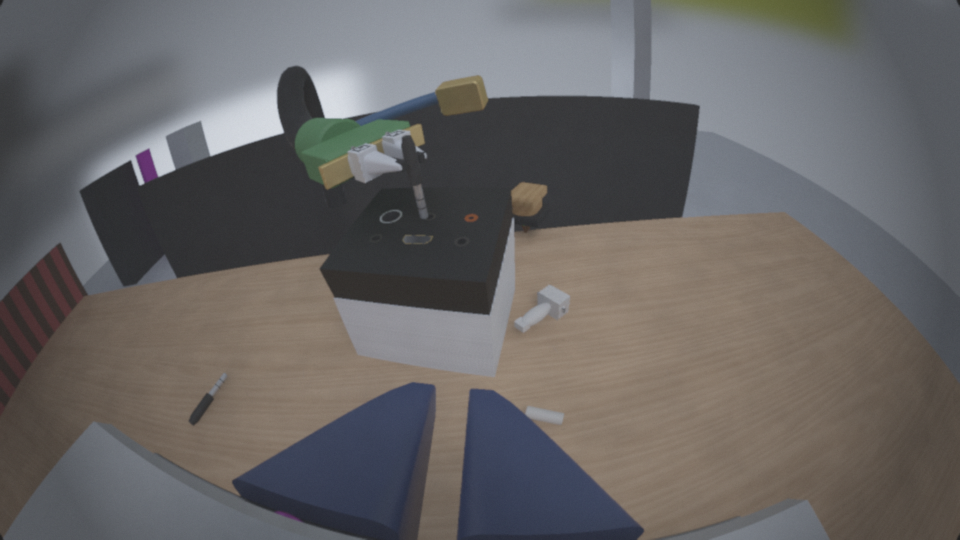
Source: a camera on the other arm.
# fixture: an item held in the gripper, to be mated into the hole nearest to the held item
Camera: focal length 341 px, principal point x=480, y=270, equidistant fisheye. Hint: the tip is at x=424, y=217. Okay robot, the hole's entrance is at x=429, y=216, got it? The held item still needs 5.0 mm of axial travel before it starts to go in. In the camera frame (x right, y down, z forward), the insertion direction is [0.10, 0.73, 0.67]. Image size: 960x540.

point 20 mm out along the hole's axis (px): x=424, y=195
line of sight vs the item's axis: 61 degrees
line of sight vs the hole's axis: 58 degrees
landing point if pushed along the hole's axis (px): x=425, y=222
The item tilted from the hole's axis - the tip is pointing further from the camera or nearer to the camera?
nearer
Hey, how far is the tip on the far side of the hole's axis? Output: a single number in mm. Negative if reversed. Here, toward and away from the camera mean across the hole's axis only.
-7.4
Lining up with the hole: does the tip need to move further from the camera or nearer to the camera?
further
